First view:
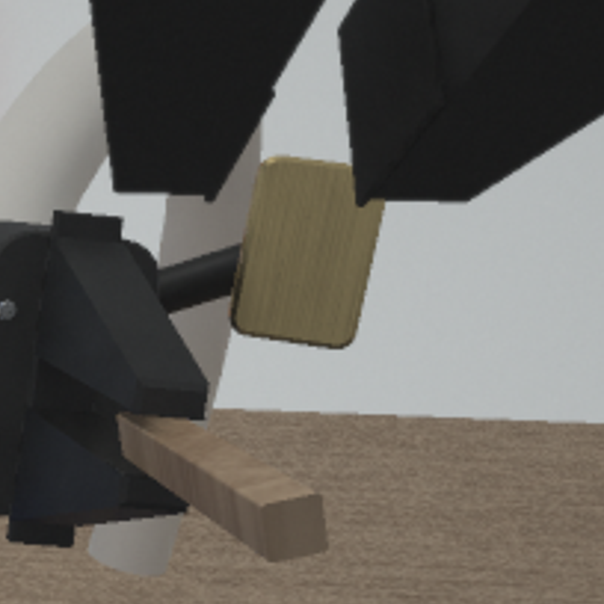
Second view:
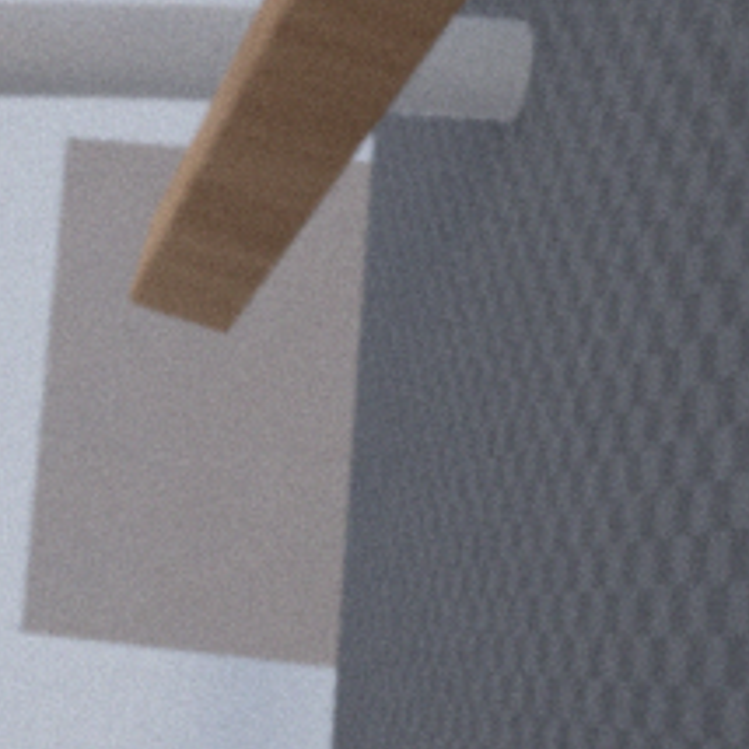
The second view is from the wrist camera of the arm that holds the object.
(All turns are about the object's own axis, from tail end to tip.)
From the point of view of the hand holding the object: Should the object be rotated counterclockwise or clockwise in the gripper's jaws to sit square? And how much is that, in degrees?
17.9 degrees counterclockwise
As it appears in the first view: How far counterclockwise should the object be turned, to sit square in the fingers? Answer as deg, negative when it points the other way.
-17.9
